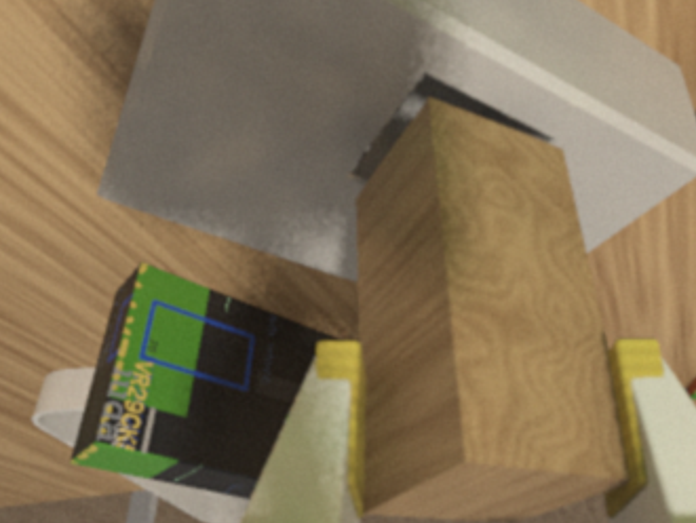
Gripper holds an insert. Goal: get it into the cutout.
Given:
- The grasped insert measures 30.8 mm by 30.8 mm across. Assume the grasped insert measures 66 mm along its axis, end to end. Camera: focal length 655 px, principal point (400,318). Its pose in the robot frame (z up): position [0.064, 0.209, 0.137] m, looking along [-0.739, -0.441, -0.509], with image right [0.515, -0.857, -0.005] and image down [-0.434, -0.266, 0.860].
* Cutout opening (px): (447,159)
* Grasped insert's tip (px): (455,174)
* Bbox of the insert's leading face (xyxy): [355, 96, 563, 233]
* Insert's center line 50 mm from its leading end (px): (483,403)
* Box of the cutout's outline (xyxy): [349, 76, 552, 223]
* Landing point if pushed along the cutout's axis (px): (454,147)
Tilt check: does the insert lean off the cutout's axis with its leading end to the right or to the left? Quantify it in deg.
Left, 3 deg
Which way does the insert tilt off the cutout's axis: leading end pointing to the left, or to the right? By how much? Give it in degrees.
Left, 3 deg
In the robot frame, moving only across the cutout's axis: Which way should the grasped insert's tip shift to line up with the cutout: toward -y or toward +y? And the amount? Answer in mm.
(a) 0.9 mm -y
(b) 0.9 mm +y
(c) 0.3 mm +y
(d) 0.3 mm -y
a
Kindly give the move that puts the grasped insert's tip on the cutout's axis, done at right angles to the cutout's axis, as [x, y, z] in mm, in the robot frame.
[-3.6, -0.9, 0.0]
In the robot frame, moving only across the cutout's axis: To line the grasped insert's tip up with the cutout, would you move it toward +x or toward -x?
-x
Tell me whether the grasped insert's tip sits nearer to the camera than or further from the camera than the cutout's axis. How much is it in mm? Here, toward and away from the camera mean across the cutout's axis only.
Nearer, 3.4 mm
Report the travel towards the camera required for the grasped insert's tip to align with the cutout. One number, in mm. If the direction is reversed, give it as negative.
-3.4
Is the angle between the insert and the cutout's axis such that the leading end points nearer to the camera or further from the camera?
Nearer
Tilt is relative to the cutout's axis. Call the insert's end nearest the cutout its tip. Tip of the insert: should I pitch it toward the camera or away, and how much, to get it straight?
Away, 2°
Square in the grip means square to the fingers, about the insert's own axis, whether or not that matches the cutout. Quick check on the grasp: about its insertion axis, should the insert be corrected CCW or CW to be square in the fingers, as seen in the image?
CCW
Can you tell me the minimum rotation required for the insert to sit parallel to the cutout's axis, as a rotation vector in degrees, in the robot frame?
[-4, 0, 0]
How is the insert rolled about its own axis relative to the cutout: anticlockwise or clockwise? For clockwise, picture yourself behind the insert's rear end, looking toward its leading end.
Anticlockwise
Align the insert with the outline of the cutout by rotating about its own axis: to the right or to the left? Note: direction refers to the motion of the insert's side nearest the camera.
Right
